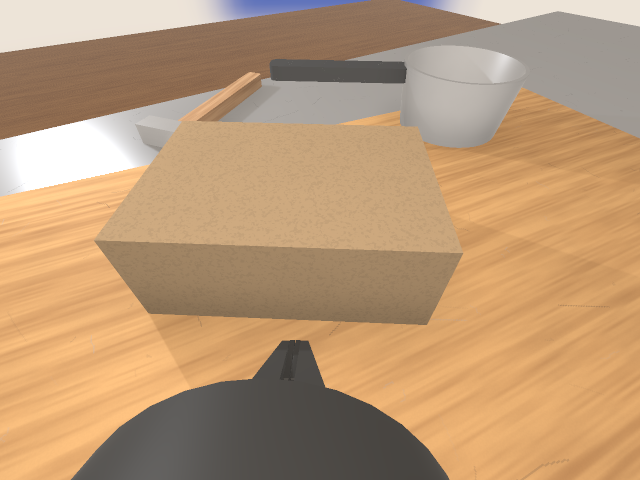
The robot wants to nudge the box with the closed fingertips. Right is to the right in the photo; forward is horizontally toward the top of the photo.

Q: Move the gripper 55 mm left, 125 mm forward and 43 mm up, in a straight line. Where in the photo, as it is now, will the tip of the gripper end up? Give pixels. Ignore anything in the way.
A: (214, 128)

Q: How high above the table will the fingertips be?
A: 75 mm

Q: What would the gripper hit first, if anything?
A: The box

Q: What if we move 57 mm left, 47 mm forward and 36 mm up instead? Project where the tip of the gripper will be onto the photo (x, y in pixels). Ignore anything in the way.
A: (175, 221)

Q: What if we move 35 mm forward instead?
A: (299, 287)

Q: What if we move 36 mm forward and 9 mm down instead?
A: (299, 294)

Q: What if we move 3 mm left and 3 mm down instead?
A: (289, 353)

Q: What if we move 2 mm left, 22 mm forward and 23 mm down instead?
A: (296, 330)

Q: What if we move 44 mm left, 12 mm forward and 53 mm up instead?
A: (167, 253)

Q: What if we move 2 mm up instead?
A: (295, 348)

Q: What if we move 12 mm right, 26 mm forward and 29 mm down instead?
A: (321, 329)
